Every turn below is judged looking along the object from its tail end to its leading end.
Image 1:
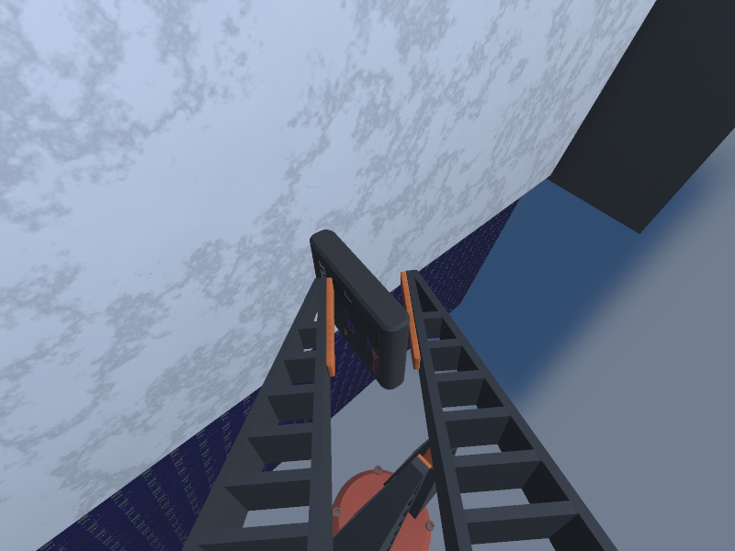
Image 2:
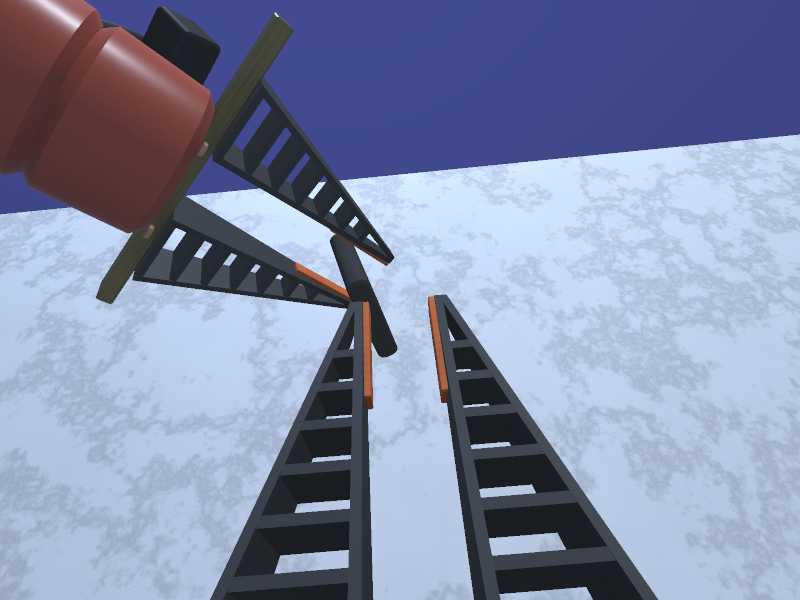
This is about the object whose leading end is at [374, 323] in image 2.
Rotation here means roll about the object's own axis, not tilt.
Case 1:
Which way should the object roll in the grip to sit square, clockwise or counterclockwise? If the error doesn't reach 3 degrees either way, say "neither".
clockwise
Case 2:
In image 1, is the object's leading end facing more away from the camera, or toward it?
away
